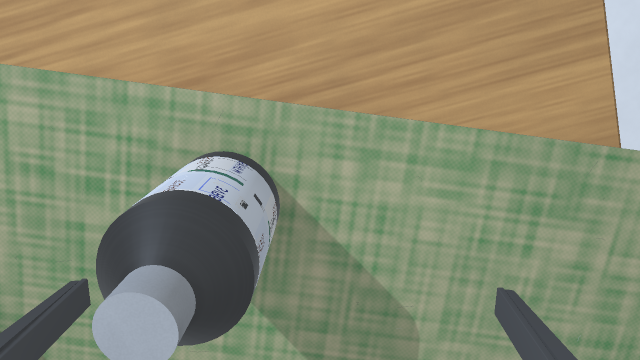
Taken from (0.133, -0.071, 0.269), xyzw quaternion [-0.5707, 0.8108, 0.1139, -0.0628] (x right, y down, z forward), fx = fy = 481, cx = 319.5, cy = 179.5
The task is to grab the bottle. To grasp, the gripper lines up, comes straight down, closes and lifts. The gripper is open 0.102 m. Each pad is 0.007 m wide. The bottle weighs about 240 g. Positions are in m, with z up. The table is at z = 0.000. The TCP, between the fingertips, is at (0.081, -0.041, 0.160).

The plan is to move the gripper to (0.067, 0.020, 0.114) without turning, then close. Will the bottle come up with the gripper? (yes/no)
yes

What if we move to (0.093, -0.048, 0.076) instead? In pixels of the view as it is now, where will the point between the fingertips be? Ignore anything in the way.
(312, 166)

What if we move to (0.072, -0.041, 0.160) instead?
(302, 325)

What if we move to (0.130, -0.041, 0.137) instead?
(234, 101)

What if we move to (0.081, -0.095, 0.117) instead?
(458, 182)

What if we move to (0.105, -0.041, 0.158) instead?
(255, 207)

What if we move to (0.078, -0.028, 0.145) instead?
(256, 291)
